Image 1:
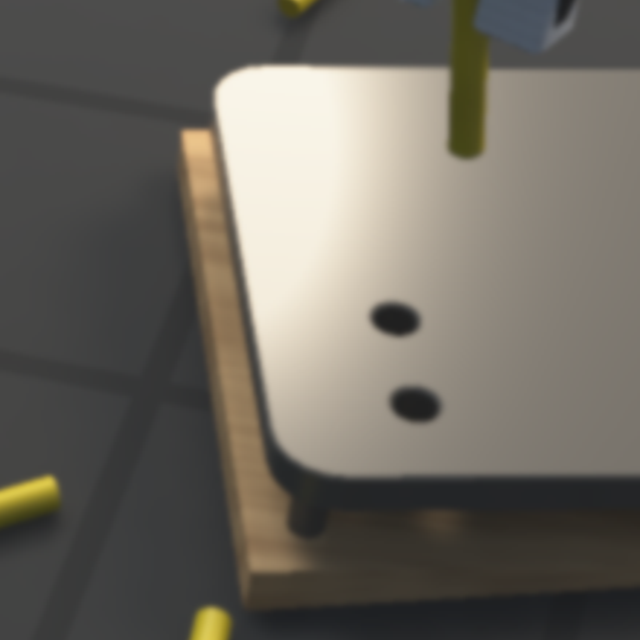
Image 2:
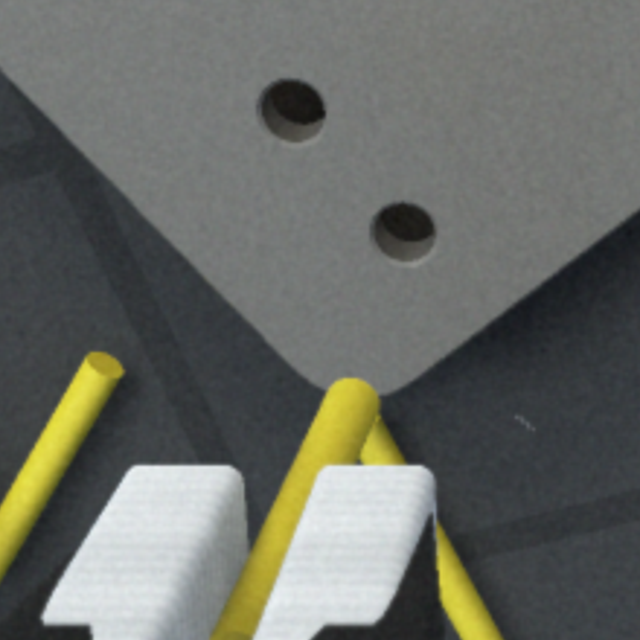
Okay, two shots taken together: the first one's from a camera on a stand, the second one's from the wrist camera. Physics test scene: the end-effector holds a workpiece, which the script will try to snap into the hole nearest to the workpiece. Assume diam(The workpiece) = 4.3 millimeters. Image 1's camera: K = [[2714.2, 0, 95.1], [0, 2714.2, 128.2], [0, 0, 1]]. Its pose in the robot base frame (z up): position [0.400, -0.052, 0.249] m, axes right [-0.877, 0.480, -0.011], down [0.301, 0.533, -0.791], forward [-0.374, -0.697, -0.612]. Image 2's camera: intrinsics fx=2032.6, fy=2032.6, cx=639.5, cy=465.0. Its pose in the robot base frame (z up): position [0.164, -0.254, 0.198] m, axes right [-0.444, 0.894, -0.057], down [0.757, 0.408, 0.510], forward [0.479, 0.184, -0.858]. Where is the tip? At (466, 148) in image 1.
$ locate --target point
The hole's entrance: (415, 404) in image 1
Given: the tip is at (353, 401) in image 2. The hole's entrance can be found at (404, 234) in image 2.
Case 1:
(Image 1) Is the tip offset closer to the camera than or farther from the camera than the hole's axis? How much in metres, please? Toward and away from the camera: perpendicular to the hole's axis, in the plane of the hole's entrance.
Farther, 0.001 m
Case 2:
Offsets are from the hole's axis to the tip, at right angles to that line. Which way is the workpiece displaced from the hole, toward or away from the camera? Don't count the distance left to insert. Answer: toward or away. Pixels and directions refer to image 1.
away
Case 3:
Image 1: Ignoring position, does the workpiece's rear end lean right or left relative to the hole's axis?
Left
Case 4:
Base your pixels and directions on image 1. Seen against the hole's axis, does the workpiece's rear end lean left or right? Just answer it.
Left
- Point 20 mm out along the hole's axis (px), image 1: (438, 280)
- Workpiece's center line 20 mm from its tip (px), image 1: (471, 2)
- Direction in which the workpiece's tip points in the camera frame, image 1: [0.05, 0.80, 0.59]
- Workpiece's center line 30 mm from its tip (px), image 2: (254, 619)
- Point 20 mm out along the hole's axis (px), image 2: (381, 318)
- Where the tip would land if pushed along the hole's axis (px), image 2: (403, 223)
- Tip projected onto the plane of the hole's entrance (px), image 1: (420, 398)
